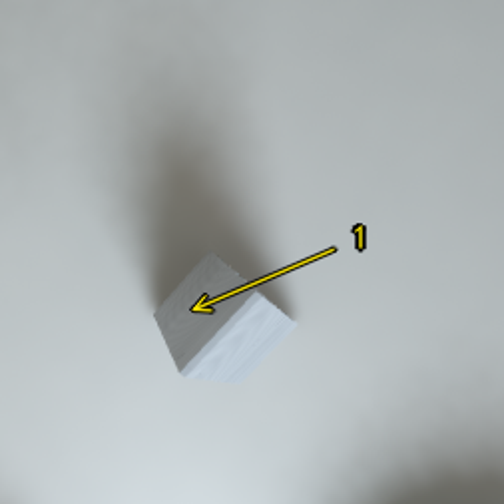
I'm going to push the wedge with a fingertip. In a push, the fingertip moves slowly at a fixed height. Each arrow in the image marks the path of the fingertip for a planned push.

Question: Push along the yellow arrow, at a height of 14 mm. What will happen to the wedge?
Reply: It slides, and turns counterclockwise by about 30° (seen from above).
